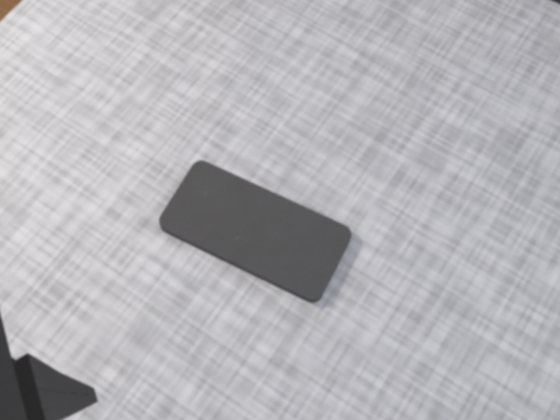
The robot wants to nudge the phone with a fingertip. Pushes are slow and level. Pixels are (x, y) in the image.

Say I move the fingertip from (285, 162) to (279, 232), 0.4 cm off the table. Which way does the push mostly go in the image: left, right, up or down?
down

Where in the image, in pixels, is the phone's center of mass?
(254, 229)

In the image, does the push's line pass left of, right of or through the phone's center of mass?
Right of it

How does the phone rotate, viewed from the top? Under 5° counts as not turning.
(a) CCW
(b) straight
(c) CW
c
